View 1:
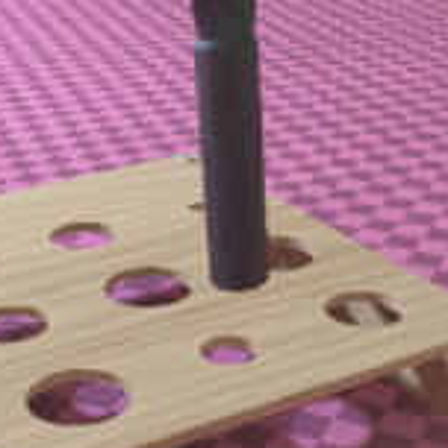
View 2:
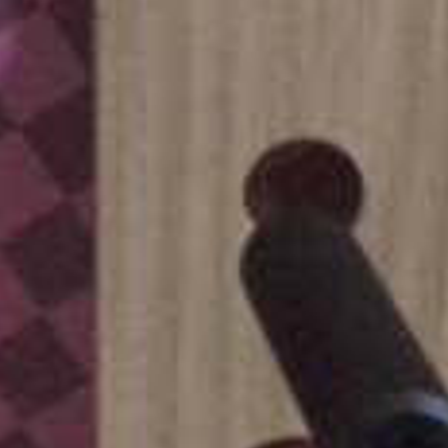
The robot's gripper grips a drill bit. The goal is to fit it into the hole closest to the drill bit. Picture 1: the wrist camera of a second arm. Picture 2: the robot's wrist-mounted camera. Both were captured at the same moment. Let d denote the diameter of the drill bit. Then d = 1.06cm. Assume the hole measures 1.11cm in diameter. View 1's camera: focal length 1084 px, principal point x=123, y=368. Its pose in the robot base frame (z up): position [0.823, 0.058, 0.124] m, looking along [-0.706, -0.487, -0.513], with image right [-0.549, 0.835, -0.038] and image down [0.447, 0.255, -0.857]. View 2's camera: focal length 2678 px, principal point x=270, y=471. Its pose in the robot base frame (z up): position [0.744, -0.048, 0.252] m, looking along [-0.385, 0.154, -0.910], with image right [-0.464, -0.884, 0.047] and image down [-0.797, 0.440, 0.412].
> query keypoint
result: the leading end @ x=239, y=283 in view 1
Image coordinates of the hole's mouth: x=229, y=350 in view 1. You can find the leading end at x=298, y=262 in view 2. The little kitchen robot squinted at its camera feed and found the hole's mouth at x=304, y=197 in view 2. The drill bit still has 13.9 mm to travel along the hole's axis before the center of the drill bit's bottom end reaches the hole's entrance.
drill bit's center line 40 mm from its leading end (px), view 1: x=226, y=54
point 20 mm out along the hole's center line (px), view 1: x=231, y=251
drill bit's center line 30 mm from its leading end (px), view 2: x=369, y=397
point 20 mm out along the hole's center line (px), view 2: x=318, y=275
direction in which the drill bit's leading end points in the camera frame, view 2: [-0.17, -0.41, 0.90]
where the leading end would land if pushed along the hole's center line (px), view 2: x=289, y=208
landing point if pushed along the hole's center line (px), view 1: x=238, y=351

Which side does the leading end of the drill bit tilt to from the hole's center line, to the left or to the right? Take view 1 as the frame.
right

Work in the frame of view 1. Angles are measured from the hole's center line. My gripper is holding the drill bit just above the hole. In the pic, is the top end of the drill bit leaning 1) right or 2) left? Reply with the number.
2

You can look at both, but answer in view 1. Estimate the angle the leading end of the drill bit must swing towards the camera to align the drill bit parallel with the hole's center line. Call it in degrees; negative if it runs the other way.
-6
